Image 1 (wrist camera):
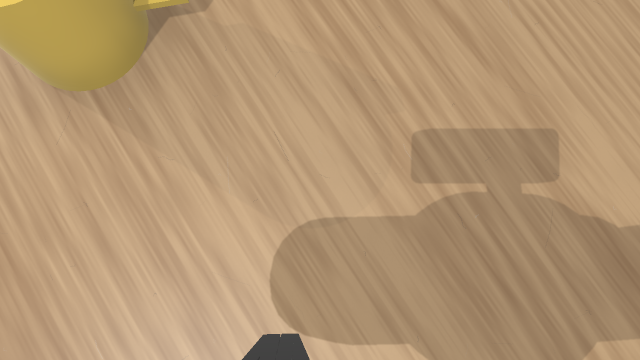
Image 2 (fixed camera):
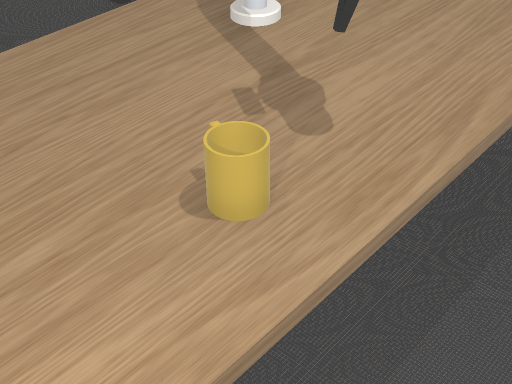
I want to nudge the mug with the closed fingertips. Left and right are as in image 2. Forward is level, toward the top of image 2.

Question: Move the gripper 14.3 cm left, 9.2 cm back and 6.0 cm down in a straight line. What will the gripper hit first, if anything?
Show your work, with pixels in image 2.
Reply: Path of the gripper's tip: [338, 30] to [221, 112]
Height above the table: 13.8 cm to 7.8 cm
Nothing is in the way.
Answer: Nothing
